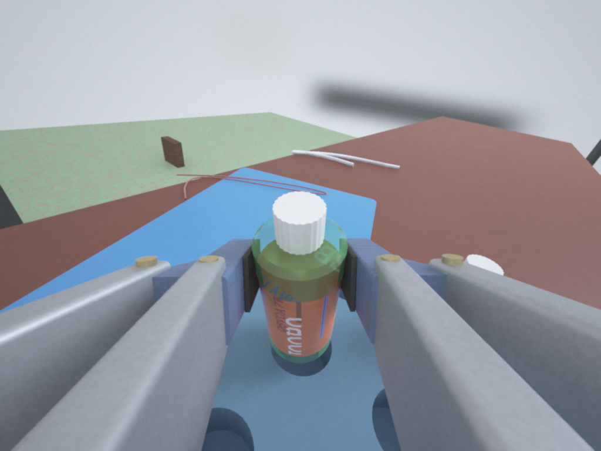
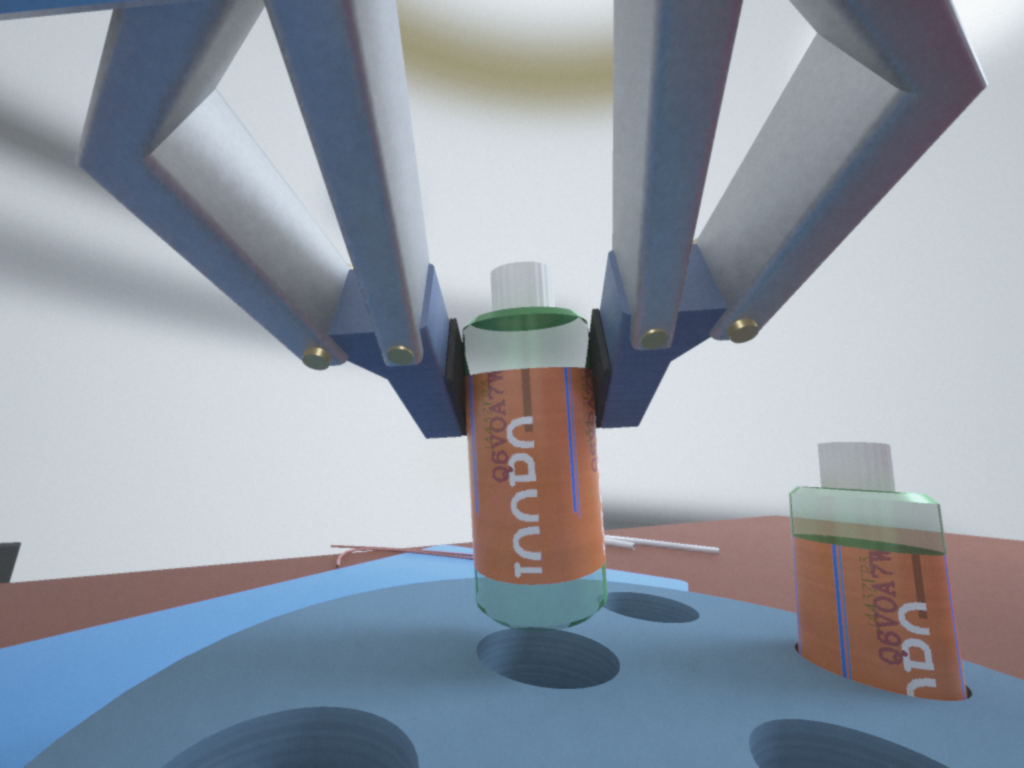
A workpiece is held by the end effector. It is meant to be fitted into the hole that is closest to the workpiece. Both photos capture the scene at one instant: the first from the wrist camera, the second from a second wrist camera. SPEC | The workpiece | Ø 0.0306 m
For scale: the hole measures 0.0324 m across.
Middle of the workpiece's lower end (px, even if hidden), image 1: (300, 331)
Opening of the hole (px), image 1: (301, 343)
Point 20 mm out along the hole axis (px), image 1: (306, 320)
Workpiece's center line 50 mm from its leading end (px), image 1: (299, 269)
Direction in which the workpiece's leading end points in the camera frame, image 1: [0.00, 0.74, 0.67]
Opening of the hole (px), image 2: (547, 653)
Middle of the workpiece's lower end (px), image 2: (541, 601)
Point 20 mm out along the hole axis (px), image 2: (551, 560)
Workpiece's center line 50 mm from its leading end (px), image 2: (528, 388)
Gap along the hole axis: 11 mm
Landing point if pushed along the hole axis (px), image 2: (539, 652)
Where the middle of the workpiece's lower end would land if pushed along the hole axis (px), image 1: (297, 343)
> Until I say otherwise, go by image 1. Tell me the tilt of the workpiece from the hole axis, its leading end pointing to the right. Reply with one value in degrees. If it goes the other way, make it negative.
5
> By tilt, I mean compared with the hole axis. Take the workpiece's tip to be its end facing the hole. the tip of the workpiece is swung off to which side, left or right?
right
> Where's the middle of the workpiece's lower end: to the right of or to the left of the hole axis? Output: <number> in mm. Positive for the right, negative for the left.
-2
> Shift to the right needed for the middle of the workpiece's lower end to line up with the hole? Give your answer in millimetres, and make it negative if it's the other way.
2
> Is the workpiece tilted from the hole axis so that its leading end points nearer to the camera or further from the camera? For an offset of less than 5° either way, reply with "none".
Further
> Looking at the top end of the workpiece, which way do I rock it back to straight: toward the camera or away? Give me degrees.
Away from the camera, 10°
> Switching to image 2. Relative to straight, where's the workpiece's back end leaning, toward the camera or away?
It's leaning toward the camera.
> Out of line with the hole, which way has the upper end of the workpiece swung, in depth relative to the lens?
Toward the lens
